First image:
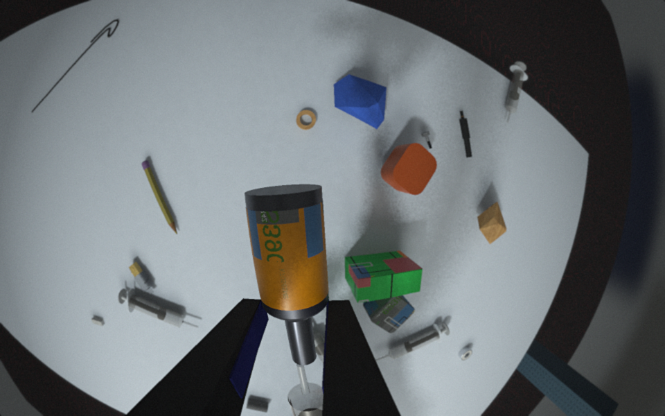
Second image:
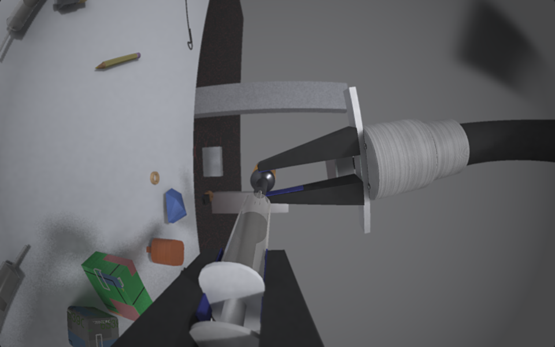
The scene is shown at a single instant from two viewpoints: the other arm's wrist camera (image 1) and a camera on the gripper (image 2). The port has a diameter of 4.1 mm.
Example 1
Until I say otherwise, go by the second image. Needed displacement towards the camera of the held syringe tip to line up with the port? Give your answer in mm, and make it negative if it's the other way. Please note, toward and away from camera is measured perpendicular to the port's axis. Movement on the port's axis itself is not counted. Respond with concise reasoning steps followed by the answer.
The second image: leading end at [259, 191], port at [259, 192]
The first image: leading end at [300, 364], port at [304, 356]
Let g be the gap along the axis, d the offset away from the second image's camera, and s the offset to the right in the second image
s ≈ 0.0 mm
In the second image it looks -0.6 mm out along the axis: 0.38 g + 0.93 d = -0.6
In the first image it looks 3.1 mm out along the axis: 0.7 g - 0.16 d + 0.7 s = 3.1
Solving: g = 3.9 mm, d = -2.2 mm
So: -2.2
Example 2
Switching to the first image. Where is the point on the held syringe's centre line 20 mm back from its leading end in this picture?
[305, 392]
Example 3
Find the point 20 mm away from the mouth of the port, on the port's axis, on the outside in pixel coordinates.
[309, 385]
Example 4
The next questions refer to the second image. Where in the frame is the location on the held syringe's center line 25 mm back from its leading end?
[256, 206]
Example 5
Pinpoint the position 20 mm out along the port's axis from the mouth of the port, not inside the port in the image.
[257, 203]
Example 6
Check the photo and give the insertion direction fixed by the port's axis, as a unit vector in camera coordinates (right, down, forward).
[0.00, -0.28, 0.96]
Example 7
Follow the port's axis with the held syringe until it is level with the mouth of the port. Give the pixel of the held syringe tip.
[260, 190]
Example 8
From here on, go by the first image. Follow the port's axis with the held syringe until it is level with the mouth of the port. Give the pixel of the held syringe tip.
[298, 358]
